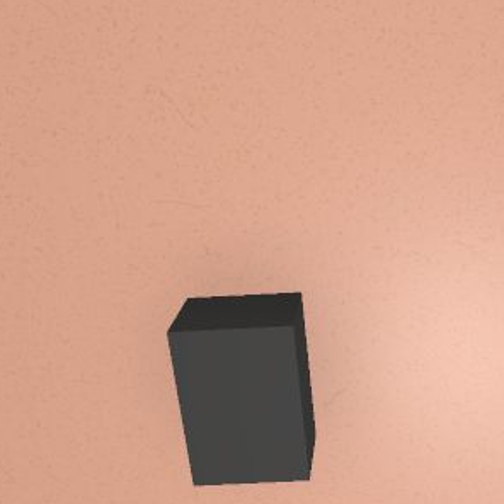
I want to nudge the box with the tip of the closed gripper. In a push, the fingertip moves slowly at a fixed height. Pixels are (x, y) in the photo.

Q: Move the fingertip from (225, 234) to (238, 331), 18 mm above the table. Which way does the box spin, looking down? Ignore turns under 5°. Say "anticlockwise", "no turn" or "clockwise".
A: no turn
